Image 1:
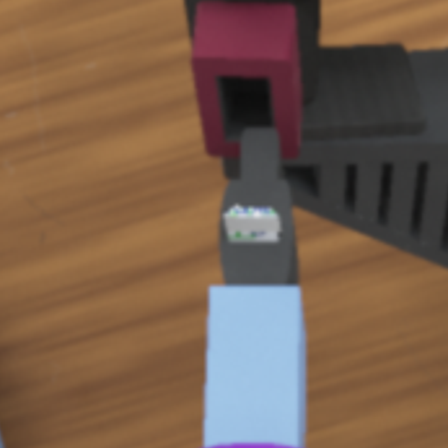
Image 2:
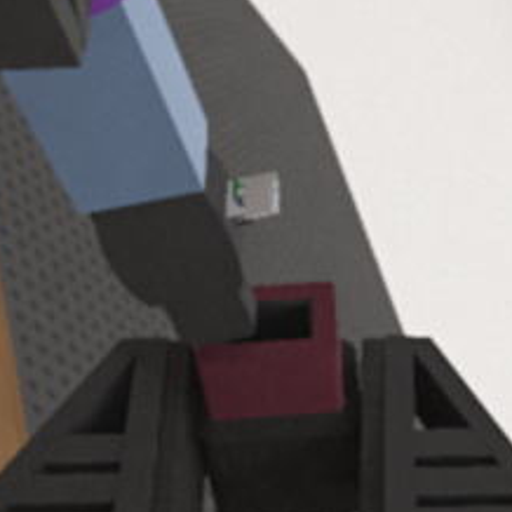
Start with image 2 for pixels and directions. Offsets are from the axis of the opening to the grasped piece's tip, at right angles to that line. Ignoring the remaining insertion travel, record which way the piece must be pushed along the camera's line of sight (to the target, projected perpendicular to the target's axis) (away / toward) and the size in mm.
Away, 0.7 mm

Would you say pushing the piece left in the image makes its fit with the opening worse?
Yes

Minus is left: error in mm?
-3.9 mm

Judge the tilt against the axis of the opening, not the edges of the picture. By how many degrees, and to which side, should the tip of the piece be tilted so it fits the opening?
10° to the left

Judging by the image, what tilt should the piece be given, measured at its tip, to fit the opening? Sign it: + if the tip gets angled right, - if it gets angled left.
-10°
